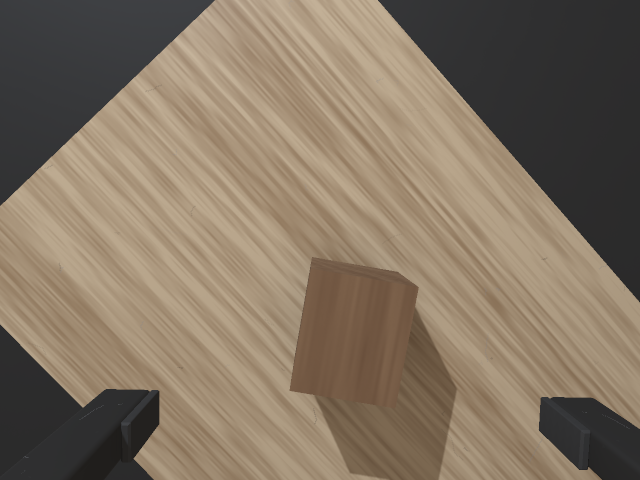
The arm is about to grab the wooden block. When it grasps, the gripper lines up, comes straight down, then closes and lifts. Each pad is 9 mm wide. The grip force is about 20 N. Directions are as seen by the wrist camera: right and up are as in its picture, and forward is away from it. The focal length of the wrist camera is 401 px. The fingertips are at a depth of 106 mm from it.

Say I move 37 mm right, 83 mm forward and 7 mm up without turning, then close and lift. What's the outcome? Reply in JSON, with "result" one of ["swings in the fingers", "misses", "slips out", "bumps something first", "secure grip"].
{"result": "bumps something first"}

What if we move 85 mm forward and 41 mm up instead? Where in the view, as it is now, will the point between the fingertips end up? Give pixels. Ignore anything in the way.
(336, 247)

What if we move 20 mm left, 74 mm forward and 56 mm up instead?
(293, 216)

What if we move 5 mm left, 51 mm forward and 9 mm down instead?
(327, 377)

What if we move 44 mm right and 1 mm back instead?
(519, 411)

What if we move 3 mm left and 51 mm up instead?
(338, 218)

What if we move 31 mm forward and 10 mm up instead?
(343, 341)
